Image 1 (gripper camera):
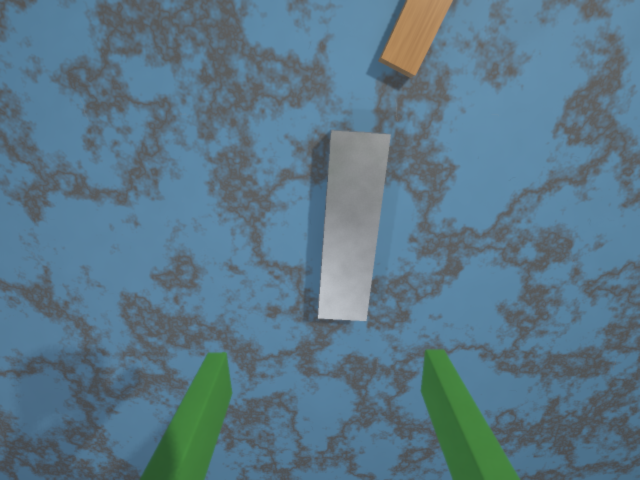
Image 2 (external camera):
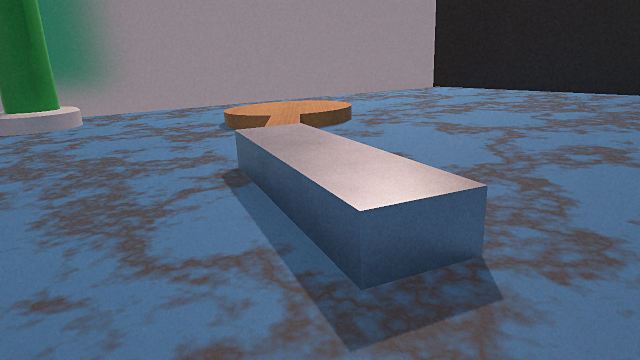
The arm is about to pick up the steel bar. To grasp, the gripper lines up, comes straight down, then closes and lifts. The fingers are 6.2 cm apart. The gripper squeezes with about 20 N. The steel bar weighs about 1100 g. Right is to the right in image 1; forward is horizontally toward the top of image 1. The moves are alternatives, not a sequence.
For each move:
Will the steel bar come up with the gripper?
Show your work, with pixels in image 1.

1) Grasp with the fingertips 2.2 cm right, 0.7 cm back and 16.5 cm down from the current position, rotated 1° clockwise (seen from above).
Open fingertips: (311, 229) and (389, 228)
Their height above the table: 1.3 cm
Way in: clear.
The fingers overlap it by 0.9 cm from their tips.
Width at the pads: 4.2 cm
Once gripped, the pads press on it head-on.
Weight: about 1100 g
Center of mass: (349, 231), 0.2 cm horizontally from the middle of where it's gripped
The pads can hold that.
Answer: Yes

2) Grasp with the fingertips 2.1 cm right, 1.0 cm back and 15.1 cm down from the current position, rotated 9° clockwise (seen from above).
Open fingertips: (309, 233) and (390, 244)
Their height above the table: 2.8 cm
Way in: clear.
Between the pads: nothing. They close 0.6 cm short of it.
Answer: No

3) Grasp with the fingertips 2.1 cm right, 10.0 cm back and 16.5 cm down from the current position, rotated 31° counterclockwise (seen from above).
Open fingertips: (317, 344) and (377, 312)
Their height above the table: 1.4 cm
Way in: clear.
The fingers overlap it by 0.8 cm from their tips.
They only catch its edge, so the first finger pushes it aside.
Answer: No

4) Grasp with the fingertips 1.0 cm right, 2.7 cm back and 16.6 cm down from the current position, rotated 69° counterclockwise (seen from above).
Open fingertips: (322, 284) and (349, 218)
Their height above the table: 1.2 cm
Way in: a finger hits the steel bar at (331, 293).
Answer: No

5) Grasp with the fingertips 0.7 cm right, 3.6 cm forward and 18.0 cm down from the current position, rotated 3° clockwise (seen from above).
Open fingertips: (293, 170) and (371, 172)
Their height above the table: -0.2 cm
Way in: a finger hits the steel bar at (377, 166).
Answer: No

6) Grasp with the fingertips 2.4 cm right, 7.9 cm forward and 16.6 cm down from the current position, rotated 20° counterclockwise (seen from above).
Open fingertips: (317, 130) and (400, 96)
Their height above the table: 1.3 cm
Way in: clear.
The fingers overlap it by 0.9 cm from their tips.
They only catch its edge, so the first finger pushes it aside.
Answer: No
